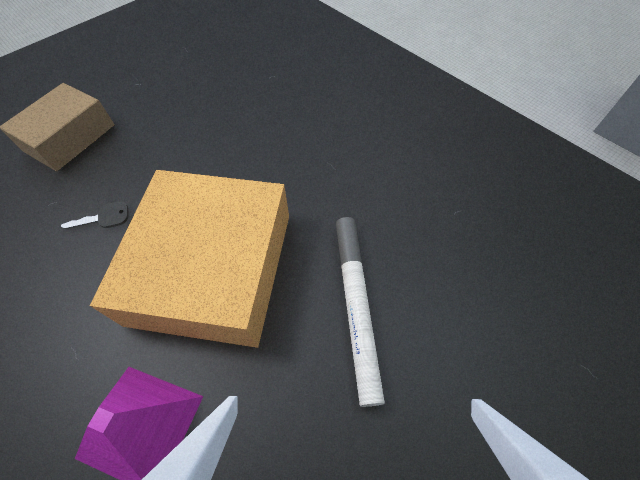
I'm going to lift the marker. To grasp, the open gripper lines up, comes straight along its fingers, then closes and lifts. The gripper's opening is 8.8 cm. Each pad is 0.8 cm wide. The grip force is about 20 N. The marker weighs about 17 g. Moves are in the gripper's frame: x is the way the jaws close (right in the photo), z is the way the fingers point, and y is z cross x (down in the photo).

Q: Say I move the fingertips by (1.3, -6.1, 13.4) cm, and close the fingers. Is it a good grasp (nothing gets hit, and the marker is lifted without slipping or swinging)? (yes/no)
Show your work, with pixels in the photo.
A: Open fingertips: (298, 226) and (420, 226)
Their height above the table: 4.1 cm
Way in: clear.
Between the pads: nothing. They close 2.7 cm short of it.
Answer: no

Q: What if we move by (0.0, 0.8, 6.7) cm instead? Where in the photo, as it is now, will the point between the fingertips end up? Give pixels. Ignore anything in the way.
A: (345, 357)

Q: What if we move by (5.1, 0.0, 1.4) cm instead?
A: (476, 389)
